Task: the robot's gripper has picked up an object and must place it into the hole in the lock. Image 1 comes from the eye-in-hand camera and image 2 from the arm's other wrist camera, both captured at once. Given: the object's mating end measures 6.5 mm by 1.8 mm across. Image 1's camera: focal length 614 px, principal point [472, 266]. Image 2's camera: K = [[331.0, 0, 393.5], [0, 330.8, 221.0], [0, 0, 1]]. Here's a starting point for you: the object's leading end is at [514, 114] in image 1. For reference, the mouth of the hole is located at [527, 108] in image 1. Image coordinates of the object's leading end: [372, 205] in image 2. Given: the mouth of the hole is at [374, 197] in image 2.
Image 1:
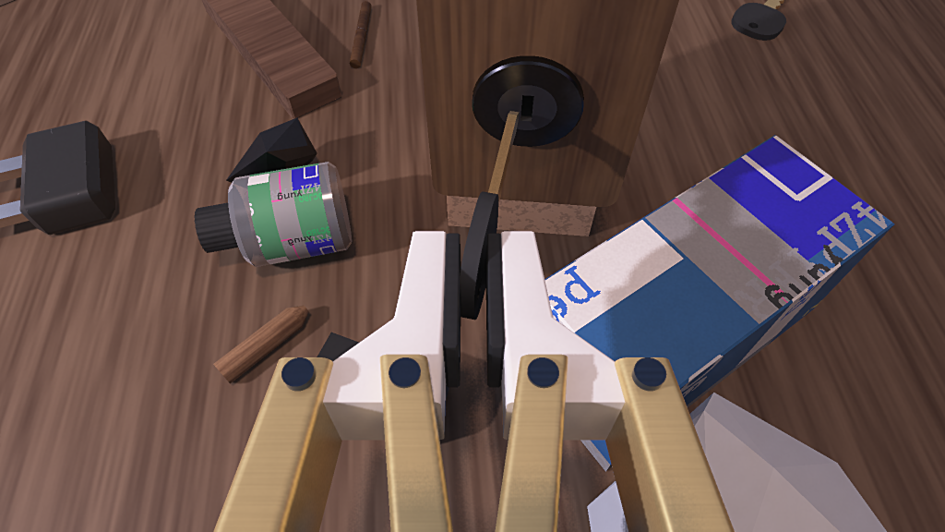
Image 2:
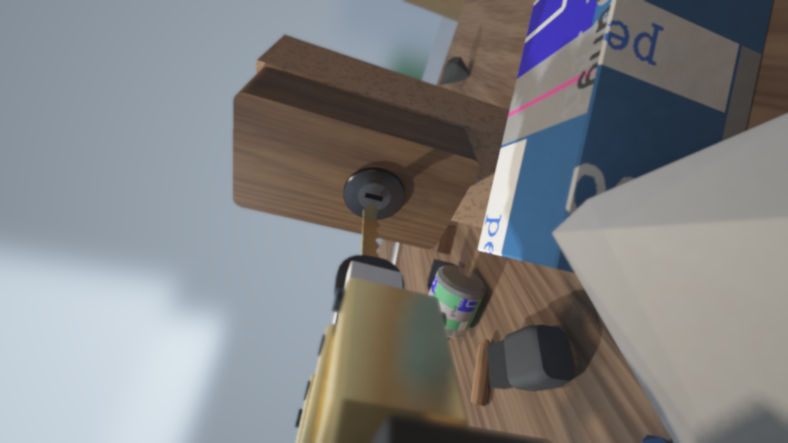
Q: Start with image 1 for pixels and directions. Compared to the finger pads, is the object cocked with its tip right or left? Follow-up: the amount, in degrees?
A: 12° right
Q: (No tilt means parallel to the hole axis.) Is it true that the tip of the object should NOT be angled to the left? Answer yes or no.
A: no
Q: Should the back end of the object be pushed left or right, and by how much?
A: Right, 7°
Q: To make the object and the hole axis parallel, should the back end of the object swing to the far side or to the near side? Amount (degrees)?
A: 3° to the near side
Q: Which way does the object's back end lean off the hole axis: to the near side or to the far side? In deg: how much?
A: 3° to the far side
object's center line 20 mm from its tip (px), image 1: [495, 190]
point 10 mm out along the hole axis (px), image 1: [524, 142]
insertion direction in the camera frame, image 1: [0.10, -0.84, 0.54]
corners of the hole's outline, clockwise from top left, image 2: [365, 192], [384, 196], [382, 201], [364, 197]
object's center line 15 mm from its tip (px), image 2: [371, 236]
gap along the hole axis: 2.2 mm
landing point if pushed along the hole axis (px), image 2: [372, 202]
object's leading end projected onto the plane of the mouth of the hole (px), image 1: [515, 107]
